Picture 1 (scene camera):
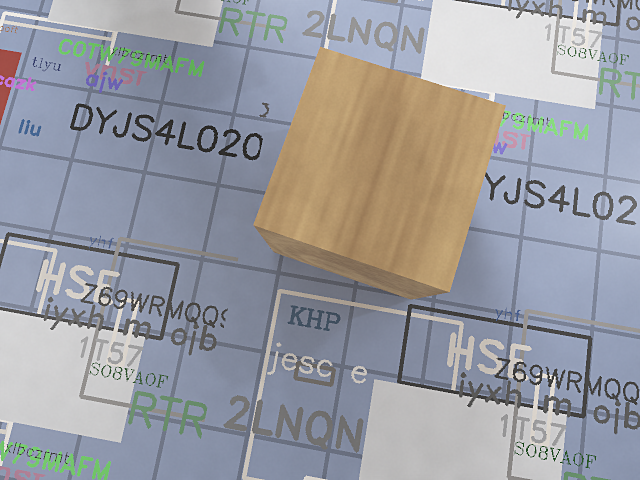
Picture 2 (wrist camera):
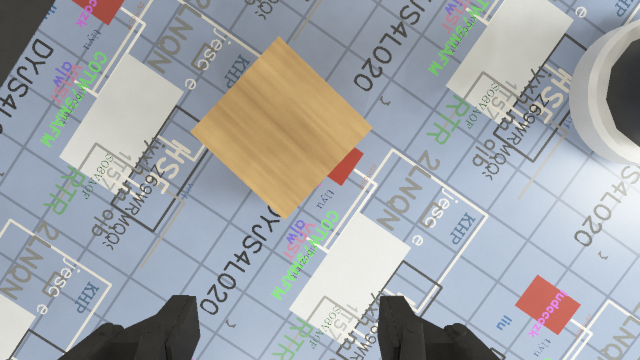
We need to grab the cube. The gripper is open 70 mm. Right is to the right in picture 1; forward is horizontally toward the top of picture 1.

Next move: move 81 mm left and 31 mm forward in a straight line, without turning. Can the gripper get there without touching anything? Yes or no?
Yes
